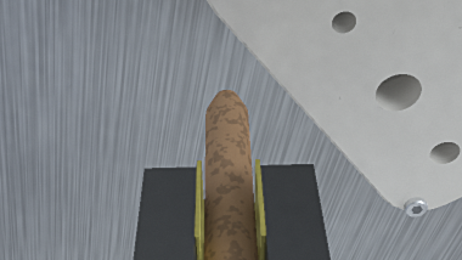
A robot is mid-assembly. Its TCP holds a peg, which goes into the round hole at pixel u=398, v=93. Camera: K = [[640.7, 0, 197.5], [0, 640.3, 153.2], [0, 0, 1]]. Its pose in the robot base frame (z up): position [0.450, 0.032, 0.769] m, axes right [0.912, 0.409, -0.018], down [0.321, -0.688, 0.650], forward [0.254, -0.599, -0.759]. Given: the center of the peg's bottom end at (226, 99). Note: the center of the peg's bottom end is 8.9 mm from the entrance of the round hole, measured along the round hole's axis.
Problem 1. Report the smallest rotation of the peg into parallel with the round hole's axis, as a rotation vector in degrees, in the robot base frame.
[0, 0, 0]
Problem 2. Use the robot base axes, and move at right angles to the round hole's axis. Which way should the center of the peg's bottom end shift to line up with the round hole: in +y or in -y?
+y
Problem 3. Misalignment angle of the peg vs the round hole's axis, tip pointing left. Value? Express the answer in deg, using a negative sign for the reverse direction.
0
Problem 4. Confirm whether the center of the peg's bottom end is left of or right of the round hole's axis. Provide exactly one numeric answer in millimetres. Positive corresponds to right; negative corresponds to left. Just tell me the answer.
-35.9
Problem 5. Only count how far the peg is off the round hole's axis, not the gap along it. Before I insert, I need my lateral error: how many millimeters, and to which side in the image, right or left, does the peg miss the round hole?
35.9 mm, left
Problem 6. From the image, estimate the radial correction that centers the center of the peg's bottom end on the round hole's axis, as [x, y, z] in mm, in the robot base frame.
[36.9, 12.1, 0.0]
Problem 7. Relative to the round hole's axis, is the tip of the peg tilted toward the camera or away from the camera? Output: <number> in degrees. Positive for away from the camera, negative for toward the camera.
0
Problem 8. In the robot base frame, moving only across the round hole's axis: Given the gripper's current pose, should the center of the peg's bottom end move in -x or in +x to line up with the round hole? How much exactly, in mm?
+x, 36.9 mm
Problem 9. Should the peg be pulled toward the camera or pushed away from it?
pushed
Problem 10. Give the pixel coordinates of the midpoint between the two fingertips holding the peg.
(229, 206)
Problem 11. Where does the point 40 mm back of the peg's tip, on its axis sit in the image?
(230, 244)
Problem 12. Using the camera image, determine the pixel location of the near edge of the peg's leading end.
(223, 89)
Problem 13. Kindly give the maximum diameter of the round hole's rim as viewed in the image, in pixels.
47 px
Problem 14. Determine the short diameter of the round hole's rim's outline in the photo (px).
35 px
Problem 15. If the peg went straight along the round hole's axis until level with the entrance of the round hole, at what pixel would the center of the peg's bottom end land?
(225, 76)
